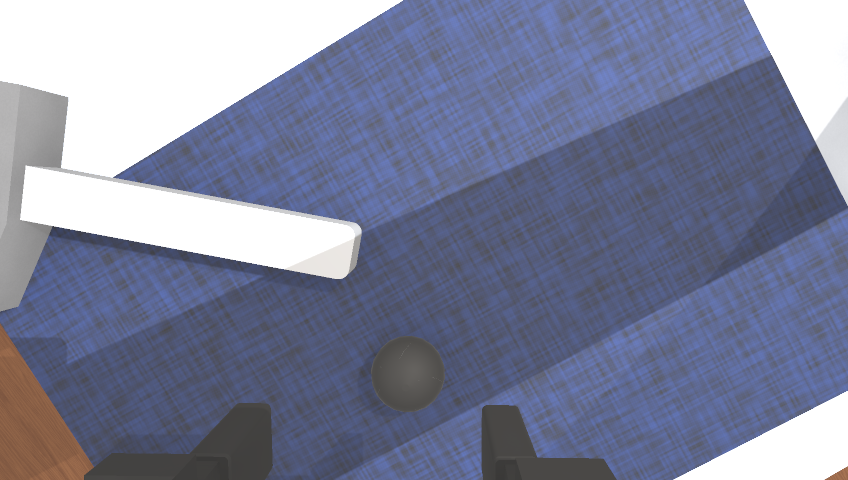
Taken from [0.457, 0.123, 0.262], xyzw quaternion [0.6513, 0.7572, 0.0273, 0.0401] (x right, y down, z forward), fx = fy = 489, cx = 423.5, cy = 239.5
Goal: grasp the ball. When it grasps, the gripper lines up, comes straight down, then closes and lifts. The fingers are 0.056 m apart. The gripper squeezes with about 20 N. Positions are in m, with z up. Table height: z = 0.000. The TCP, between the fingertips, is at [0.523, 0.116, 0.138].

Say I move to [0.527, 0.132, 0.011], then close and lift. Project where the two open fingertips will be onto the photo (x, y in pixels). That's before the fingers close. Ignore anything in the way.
[380, 330] and [486, 330]

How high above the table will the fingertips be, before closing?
0.011 m

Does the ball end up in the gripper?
No
